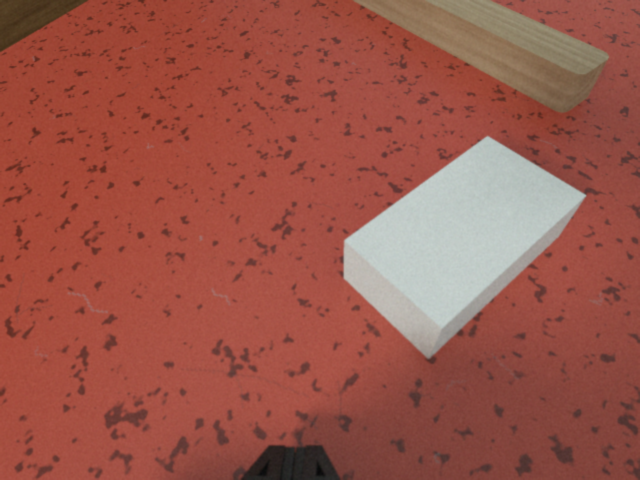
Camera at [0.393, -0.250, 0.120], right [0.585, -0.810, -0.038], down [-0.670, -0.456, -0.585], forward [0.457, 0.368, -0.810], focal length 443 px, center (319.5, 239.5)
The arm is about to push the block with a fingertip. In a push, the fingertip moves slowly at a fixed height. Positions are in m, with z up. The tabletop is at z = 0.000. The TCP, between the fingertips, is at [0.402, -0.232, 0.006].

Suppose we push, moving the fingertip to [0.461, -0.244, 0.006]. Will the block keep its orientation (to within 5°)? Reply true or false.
false

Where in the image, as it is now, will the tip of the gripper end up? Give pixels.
[459, 303]
